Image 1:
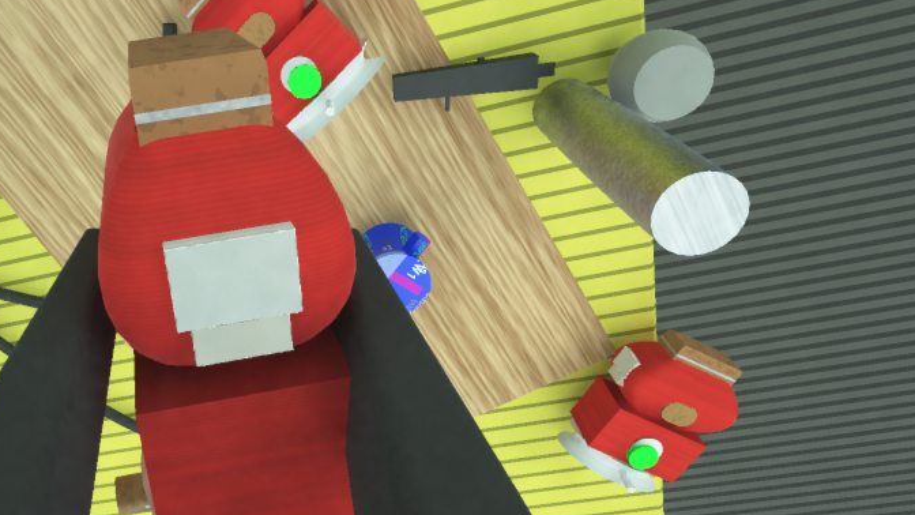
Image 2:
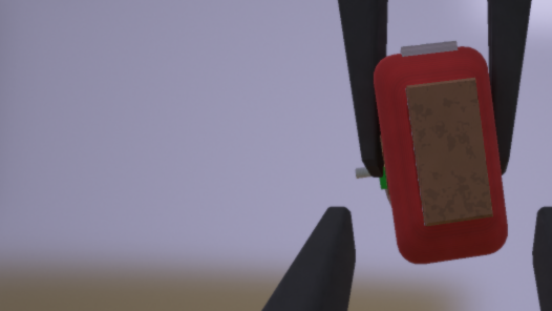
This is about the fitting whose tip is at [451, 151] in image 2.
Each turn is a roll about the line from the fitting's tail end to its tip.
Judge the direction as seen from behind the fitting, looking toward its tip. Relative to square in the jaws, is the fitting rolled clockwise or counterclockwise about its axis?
clockwise
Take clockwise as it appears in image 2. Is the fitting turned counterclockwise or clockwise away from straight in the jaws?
counterclockwise
